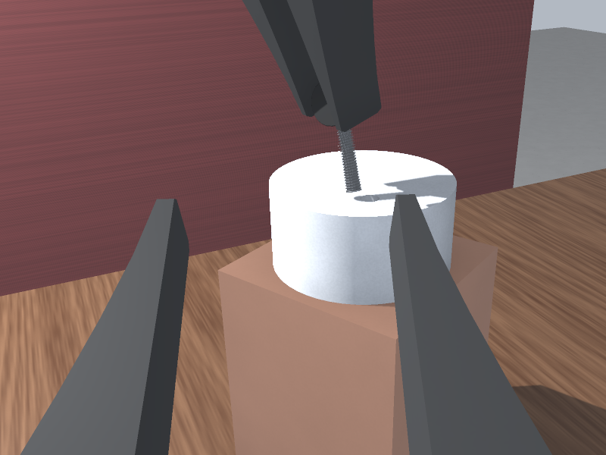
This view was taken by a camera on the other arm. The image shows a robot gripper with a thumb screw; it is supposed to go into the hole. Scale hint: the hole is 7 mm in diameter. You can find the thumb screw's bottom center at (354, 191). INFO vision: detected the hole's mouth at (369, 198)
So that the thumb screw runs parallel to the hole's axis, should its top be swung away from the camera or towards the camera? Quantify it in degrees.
towards, 15°
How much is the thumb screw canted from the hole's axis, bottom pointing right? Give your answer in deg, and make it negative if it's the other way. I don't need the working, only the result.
9
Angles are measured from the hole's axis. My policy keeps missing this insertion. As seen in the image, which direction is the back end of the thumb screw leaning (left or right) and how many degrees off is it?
Left, 9 degrees
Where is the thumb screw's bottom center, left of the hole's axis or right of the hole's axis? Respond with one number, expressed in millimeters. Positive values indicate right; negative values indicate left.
-5.6
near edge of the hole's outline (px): (369, 202)
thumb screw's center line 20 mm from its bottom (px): (345, 135)
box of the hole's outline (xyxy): [359, 194, 379, 202]
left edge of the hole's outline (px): (359, 198)
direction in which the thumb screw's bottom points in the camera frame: [0.17, 0.97, 0.16]
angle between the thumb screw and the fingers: 26°
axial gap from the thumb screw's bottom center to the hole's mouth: 2.8 mm
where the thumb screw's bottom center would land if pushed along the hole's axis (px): (354, 198)
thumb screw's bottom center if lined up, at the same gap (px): (369, 191)
